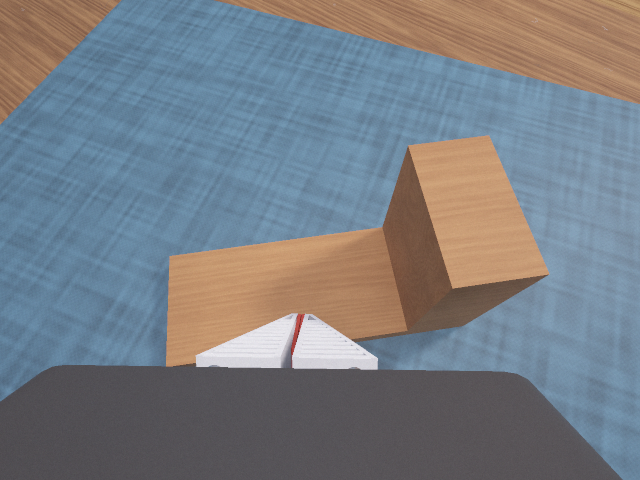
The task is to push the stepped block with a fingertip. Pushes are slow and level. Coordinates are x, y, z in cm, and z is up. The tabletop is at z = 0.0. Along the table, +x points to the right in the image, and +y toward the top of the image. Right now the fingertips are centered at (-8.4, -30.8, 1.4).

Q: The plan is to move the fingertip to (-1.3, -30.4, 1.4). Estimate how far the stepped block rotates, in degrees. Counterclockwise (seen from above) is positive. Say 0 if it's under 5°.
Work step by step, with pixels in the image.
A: The push goes from (301, 323) to (471, 313).
In the image, it goes mostly right.
The center of mass is at (380, 266). Projected to the push's height, it's at (376, 275).
The push's line passes below the center of mass.
Pushing right, below the center of mass, turns it counterclockwise.
Answer: 33
